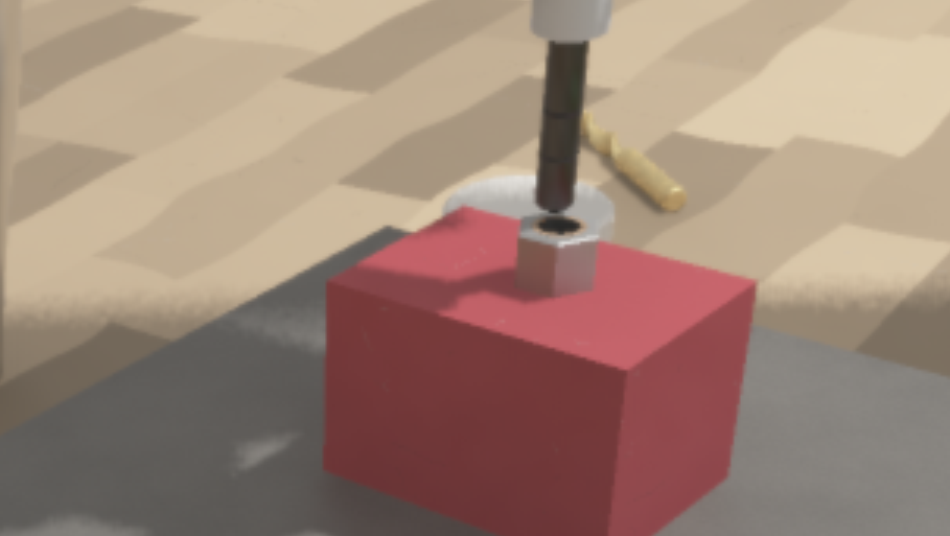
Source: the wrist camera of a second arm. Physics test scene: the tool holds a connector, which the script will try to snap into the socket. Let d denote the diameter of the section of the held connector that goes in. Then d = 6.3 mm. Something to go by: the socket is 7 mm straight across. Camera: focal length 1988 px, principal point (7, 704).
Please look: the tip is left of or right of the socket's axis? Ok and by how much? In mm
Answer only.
Left, 1.2 mm
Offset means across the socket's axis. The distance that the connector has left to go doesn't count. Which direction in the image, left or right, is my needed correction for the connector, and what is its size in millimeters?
Right, 1.2 mm
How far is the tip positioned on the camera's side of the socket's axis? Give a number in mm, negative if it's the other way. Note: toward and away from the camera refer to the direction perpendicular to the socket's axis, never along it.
-4.5
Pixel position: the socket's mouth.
(559, 226)
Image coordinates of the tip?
(553, 206)
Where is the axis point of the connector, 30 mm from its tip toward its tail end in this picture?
(569, 26)
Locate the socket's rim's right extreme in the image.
(581, 226)
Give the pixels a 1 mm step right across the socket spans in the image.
6.4
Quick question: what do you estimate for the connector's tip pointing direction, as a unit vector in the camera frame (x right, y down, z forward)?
[0.09, 0.76, 0.64]
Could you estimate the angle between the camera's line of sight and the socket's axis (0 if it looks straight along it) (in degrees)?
67.4°
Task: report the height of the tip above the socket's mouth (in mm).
1.5 mm
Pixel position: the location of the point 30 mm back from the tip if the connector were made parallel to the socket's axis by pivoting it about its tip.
(569, 21)
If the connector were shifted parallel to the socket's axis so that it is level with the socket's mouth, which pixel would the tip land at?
(553, 215)
